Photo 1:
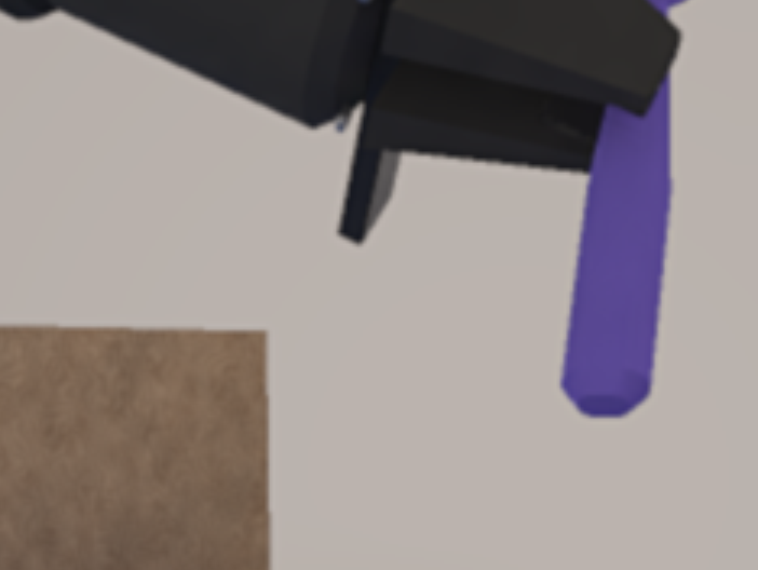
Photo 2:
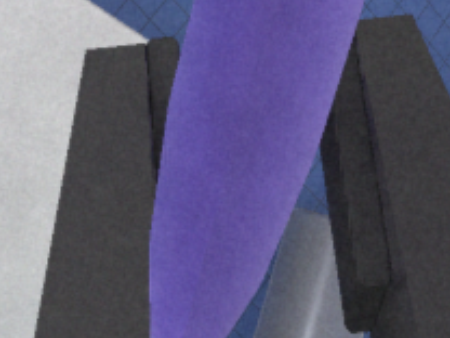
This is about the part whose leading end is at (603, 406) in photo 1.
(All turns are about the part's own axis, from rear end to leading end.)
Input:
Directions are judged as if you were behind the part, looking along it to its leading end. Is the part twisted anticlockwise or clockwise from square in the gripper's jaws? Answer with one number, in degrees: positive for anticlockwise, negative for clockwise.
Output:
-22

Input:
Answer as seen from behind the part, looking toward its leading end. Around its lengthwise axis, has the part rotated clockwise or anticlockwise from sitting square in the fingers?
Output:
Clockwise

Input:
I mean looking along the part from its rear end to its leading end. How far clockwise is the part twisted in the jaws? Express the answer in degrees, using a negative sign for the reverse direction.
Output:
+22

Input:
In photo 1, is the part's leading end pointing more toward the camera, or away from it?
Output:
Toward

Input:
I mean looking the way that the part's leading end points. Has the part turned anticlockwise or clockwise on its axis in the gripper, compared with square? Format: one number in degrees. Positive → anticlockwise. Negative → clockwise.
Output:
-22
